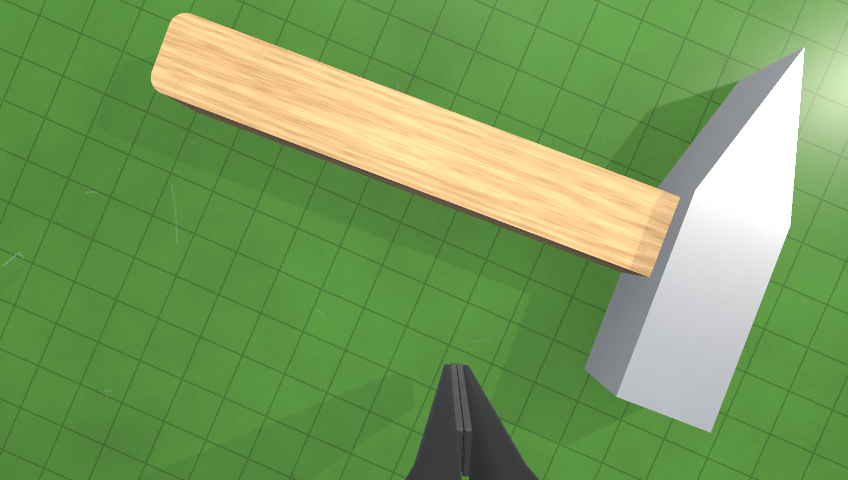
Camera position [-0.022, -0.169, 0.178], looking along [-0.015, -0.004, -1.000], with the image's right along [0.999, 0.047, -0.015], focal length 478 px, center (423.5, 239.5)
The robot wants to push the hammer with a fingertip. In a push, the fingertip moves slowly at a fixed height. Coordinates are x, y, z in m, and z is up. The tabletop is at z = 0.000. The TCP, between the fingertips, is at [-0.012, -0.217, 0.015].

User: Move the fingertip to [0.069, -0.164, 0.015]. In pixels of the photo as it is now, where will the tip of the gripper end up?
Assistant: [700, 236]

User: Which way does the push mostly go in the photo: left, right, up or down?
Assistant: right

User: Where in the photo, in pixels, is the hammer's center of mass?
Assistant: [666, 254]

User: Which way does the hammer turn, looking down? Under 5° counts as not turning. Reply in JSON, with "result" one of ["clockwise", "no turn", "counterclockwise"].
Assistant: {"result": "no turn"}

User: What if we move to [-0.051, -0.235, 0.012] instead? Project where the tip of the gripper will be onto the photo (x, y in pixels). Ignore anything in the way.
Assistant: [340, 422]

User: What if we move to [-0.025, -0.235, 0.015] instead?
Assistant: [412, 431]

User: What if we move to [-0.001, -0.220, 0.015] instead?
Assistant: [487, 388]

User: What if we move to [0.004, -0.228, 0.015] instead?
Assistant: [499, 413]

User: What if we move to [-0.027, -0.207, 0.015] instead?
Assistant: [411, 347]

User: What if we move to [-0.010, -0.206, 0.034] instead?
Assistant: [466, 361]
